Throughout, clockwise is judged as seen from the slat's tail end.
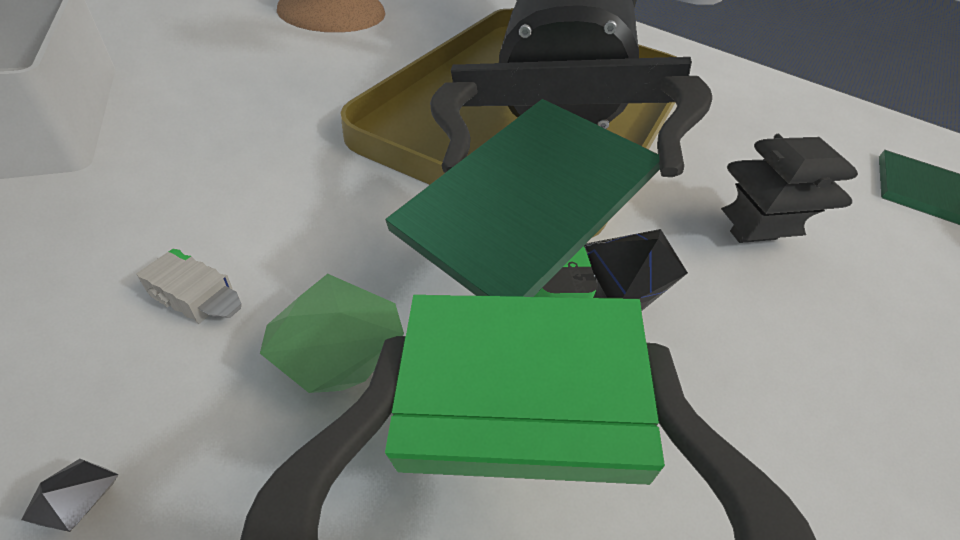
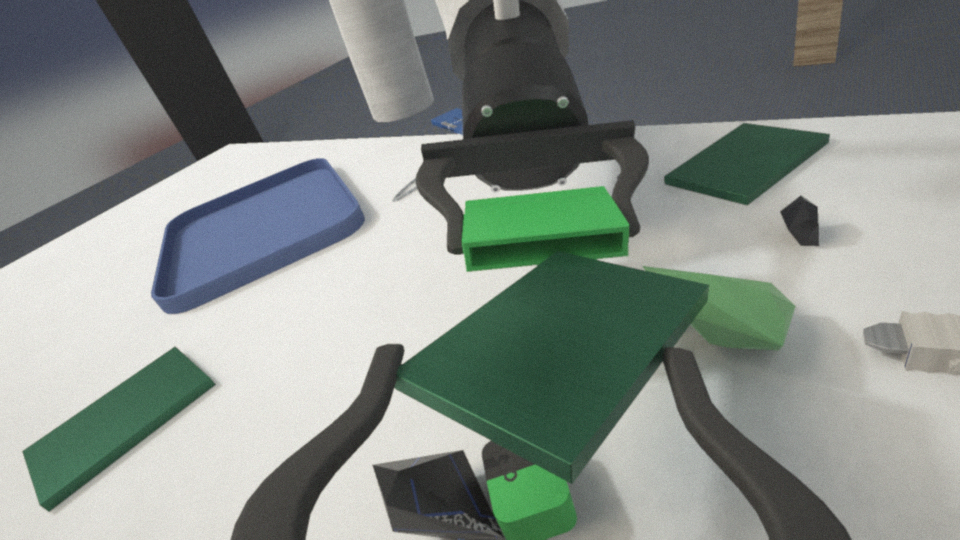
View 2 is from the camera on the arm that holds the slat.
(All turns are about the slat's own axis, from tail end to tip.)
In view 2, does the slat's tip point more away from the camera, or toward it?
Away
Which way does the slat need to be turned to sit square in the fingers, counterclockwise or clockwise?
Clockwise
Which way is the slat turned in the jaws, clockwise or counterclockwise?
Counterclockwise
